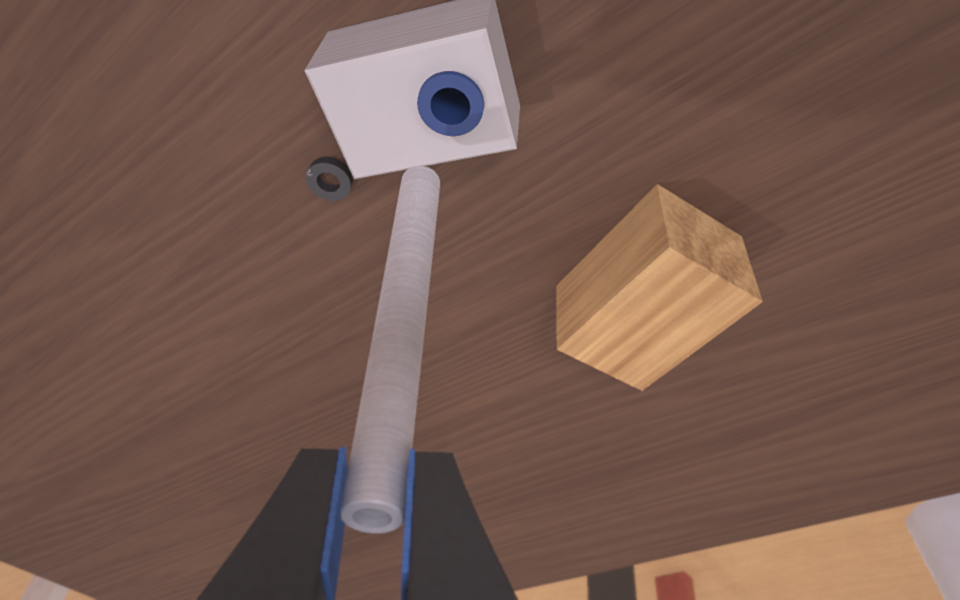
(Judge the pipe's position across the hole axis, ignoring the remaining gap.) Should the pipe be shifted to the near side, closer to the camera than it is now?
Yes
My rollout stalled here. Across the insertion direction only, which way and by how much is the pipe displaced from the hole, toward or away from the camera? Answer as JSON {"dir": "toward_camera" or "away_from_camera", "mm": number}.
{"dir": "away_from_camera", "mm": 12.7}
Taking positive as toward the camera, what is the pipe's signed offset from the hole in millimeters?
-12.7 mm
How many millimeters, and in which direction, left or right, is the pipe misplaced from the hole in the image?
3.1 mm, left
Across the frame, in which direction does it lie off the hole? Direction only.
left
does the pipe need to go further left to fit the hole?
no
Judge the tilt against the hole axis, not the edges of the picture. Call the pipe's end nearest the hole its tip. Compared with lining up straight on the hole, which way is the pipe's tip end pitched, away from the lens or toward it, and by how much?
Away from the lens, 2.3°
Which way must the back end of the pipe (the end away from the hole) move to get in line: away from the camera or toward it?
Away from the camera
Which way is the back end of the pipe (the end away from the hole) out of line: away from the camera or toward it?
Toward it
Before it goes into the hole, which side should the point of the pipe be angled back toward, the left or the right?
It should be angled back toward the right.
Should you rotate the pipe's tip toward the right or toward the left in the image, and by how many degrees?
Toward the right, 3.4°
